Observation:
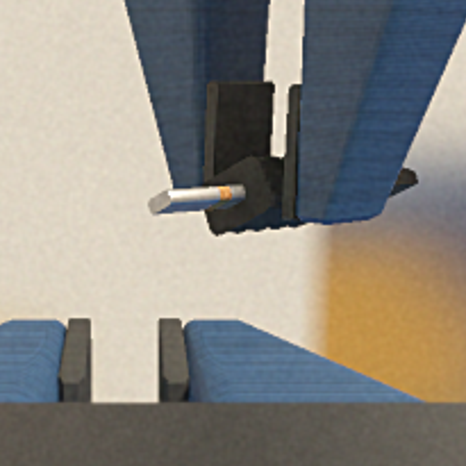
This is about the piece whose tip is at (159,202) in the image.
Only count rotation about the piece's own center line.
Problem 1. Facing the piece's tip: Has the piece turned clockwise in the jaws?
No

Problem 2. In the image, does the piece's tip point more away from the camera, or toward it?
Toward

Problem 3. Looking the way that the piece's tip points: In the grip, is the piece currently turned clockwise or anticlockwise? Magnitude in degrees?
Clockwise, 27°

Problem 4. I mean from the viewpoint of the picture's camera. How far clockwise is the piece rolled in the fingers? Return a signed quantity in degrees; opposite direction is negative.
-27

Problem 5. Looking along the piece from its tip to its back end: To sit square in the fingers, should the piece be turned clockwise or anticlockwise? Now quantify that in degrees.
Clockwise, 27°
